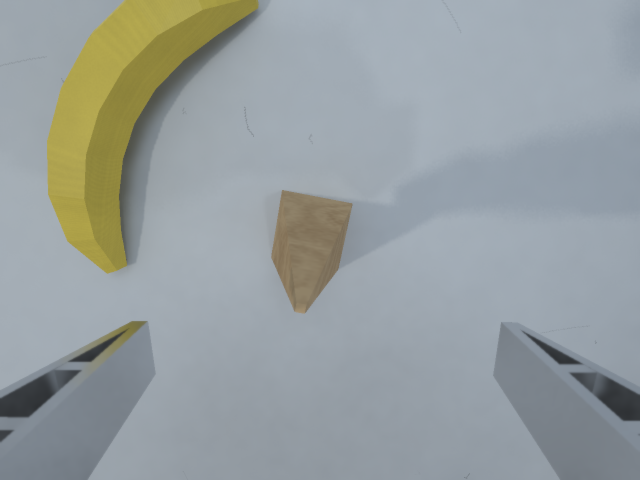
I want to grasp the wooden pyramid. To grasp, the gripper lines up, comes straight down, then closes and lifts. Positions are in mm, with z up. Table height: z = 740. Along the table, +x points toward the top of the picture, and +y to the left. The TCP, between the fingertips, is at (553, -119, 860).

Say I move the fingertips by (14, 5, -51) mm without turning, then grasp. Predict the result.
The fingers miss it, and close on air.
